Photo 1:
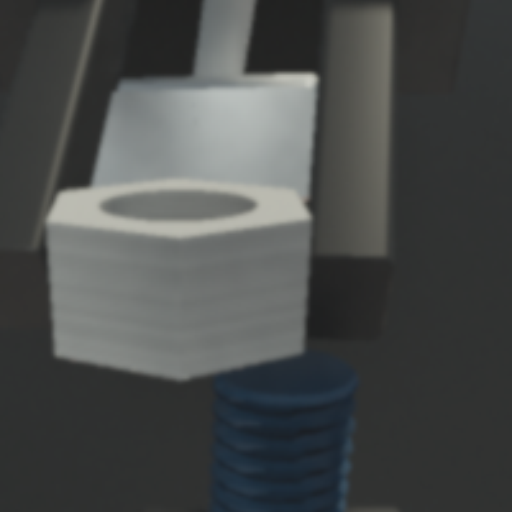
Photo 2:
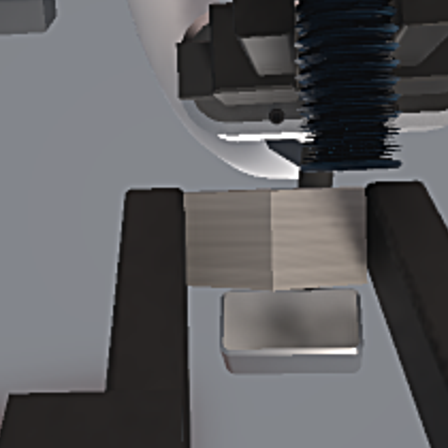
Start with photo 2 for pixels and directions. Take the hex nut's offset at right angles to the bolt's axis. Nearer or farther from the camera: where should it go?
farther
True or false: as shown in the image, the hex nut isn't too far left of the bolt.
False
